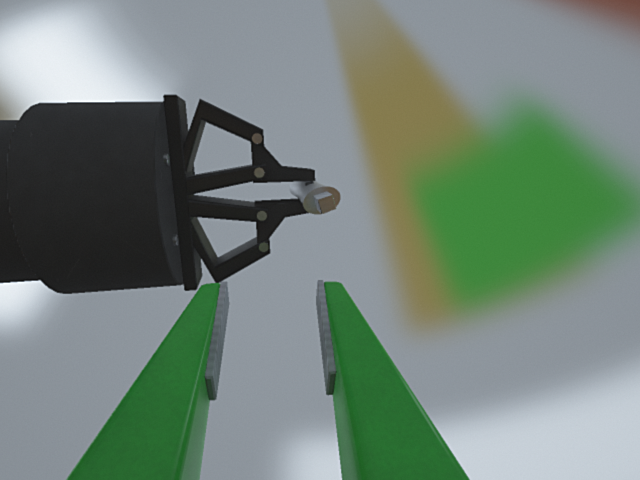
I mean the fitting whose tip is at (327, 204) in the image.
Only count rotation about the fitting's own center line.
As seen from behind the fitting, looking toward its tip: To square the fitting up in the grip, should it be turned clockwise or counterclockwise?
counterclockwise

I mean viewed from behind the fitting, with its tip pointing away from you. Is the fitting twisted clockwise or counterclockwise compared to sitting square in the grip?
clockwise

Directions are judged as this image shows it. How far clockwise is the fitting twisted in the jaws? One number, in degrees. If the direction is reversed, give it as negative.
-16
